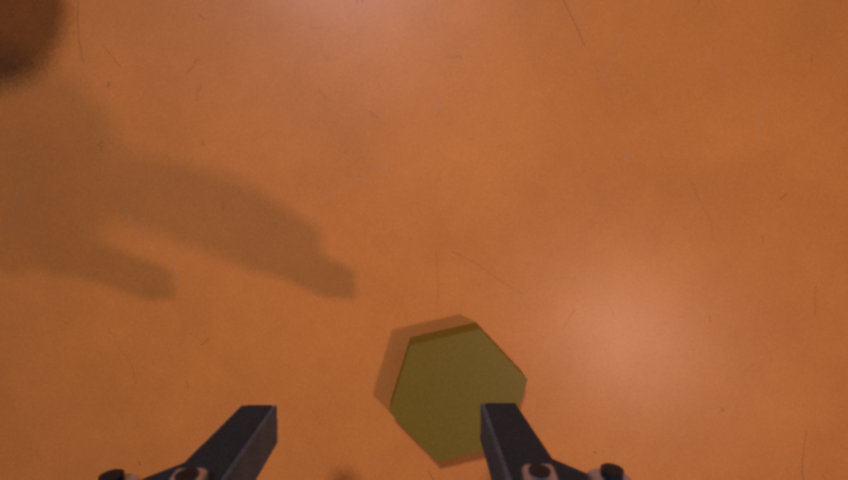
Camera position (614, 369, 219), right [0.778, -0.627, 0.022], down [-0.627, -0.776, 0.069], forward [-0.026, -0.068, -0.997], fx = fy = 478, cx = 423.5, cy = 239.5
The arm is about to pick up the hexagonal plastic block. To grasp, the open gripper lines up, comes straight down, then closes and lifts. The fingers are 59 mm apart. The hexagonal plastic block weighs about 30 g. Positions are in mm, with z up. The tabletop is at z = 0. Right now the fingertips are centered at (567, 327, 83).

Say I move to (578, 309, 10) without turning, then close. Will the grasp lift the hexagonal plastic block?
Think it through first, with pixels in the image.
Open fingertips: (369, 362) and (501, 361)
Their height above the table: 10 mm
Way in: a finger hits the hexagonal plastic block at (505, 356).
Answer: No
